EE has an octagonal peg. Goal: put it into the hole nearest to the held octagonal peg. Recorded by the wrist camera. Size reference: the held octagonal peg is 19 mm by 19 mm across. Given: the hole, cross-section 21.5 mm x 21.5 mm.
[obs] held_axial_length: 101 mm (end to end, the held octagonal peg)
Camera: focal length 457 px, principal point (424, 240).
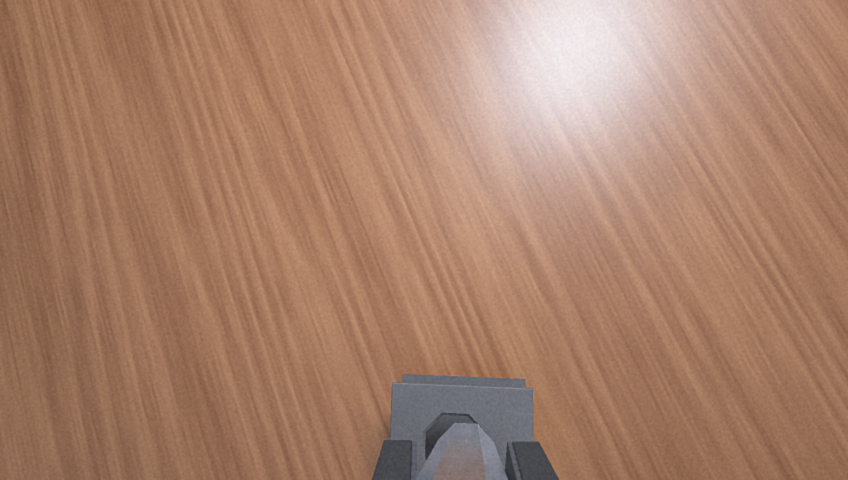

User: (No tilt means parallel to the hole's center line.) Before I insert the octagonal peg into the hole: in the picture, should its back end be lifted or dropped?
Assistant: Dropped
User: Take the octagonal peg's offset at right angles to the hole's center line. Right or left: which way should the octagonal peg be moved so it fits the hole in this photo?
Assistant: left
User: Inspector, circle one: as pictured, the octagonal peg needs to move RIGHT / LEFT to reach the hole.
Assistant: Left
